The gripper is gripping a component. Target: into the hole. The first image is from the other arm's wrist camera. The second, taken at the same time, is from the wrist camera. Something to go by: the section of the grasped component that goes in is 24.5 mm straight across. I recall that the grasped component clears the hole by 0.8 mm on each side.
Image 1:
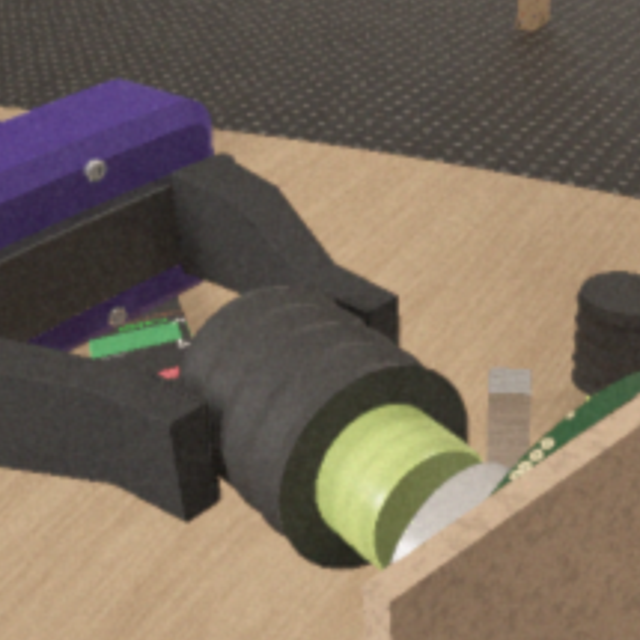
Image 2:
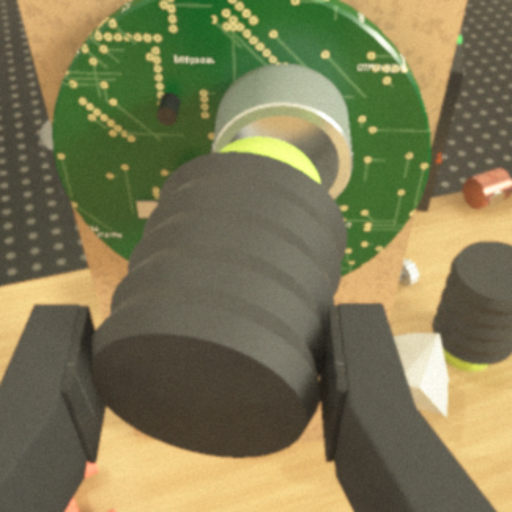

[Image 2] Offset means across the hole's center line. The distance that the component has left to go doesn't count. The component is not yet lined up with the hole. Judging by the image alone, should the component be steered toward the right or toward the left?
Toward the right
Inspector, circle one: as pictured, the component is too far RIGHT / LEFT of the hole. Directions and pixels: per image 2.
Left
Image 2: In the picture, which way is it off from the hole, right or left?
left
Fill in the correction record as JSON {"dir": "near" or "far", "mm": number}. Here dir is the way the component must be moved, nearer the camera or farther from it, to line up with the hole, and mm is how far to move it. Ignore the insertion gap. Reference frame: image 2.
{"dir": "far", "mm": 2}
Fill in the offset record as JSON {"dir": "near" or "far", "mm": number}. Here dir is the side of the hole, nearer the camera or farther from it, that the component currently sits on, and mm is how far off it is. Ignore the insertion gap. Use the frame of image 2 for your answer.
{"dir": "near", "mm": 2}
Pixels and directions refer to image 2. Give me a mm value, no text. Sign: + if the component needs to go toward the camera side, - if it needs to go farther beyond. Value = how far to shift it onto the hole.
-2
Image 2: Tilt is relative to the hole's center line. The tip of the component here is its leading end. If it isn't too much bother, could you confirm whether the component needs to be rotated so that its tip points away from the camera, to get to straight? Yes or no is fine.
Yes
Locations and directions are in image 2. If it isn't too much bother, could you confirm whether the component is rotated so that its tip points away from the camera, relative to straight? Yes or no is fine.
No
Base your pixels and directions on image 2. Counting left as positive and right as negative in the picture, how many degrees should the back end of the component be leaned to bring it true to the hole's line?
-9.7°
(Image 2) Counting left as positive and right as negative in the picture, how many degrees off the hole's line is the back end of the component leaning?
9.7°
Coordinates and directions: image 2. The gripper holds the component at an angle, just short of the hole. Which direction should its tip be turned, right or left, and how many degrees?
Left, 9.7 degrees
